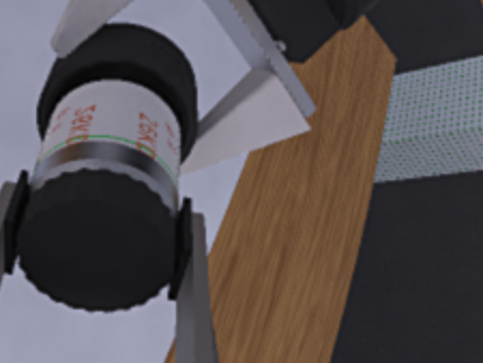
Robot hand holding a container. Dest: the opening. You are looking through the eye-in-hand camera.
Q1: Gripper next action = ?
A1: It's lined up and straight, so slide it straight in.
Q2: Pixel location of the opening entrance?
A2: [116, 124]
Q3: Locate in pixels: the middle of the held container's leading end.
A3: [116, 126]
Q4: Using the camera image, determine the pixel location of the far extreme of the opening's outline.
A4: [107, 176]
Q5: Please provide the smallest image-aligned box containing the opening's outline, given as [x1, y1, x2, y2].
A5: [51, 65, 182, 177]
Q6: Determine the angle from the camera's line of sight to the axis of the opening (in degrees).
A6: 33
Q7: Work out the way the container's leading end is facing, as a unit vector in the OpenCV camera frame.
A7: [0.02, -0.62, 0.79]
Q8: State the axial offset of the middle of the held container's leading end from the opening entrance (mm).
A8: 0.7
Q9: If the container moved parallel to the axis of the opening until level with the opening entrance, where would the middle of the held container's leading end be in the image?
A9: [116, 124]
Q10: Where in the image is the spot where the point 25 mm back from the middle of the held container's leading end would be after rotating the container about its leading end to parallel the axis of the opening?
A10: [108, 171]
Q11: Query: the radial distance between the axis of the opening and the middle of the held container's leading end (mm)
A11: 0.0
